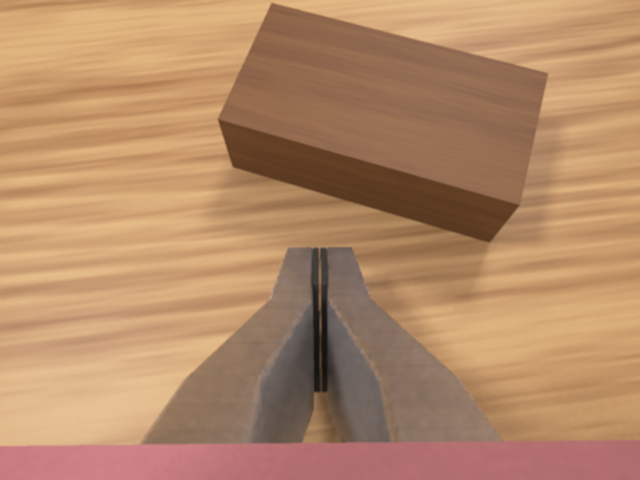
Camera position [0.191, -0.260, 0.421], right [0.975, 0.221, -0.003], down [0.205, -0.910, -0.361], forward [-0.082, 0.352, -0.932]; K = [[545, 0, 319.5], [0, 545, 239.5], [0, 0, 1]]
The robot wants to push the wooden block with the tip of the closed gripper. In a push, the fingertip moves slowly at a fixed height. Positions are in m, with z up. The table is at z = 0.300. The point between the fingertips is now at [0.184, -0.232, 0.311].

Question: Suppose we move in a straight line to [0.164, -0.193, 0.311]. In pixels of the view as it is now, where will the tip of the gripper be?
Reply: [271, 123]

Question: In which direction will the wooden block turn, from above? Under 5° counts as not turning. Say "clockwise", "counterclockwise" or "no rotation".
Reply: clockwise

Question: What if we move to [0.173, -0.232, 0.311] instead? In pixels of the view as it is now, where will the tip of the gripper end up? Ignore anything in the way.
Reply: [268, 287]

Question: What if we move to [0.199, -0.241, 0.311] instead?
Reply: [380, 357]
